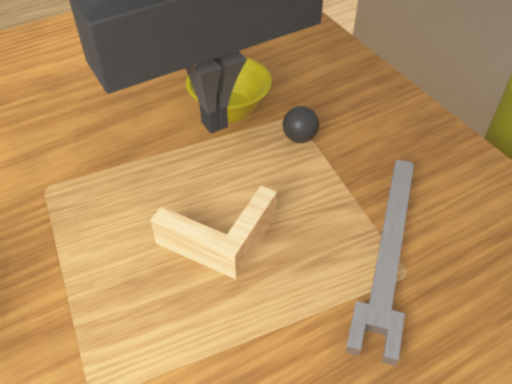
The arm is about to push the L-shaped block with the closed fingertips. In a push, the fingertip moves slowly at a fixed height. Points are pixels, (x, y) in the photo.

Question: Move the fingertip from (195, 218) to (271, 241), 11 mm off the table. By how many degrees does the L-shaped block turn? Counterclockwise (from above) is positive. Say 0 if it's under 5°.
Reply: -23
